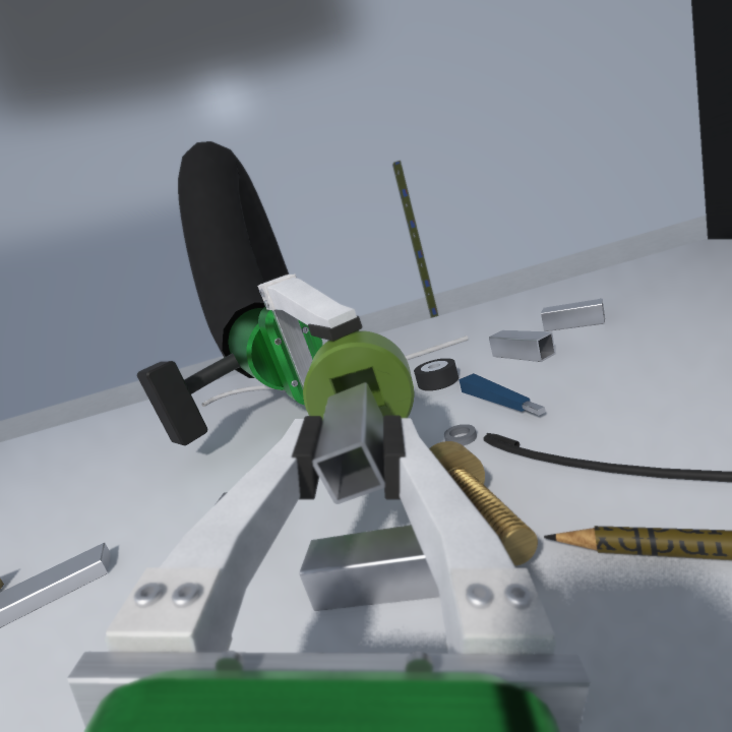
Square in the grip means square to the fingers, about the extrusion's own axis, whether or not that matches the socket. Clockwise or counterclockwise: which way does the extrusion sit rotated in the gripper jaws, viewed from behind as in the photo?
Counterclockwise

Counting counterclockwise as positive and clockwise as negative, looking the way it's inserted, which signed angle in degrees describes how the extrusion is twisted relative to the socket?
6°

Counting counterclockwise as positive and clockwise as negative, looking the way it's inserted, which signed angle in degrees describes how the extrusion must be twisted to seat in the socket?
-6°

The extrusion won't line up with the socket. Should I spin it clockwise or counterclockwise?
Spin it 6° clockwise.
